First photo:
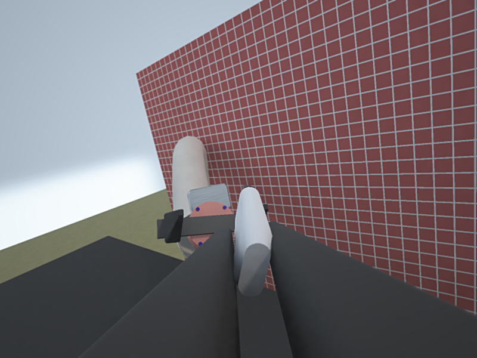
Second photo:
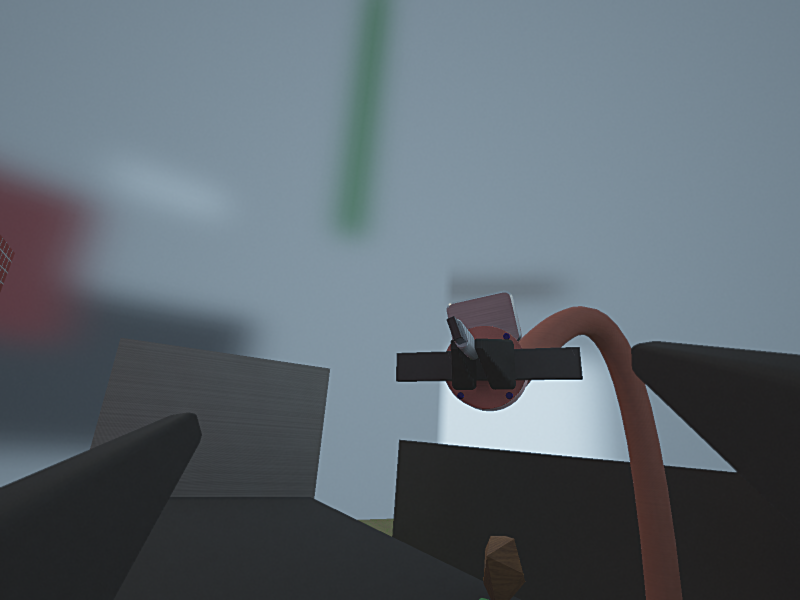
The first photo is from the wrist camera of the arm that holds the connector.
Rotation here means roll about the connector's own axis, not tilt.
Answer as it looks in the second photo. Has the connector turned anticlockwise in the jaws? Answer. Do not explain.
Yes
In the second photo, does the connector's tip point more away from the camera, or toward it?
Toward
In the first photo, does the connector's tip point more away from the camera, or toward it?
Away
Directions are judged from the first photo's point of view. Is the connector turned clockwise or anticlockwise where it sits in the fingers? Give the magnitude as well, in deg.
19° clockwise
